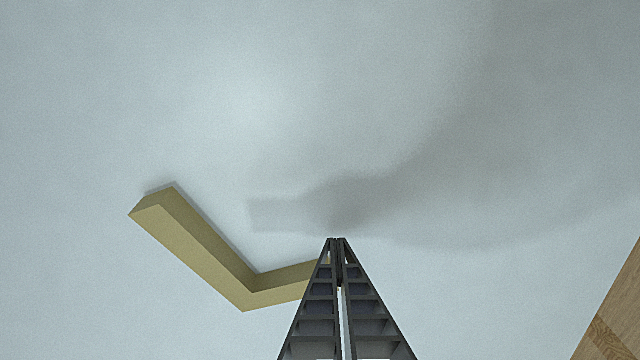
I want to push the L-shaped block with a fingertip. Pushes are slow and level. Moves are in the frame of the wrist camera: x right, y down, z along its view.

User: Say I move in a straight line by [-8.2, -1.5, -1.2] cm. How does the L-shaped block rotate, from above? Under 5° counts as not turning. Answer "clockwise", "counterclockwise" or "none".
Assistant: counterclockwise

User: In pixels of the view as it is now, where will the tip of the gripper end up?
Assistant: [165, 217]
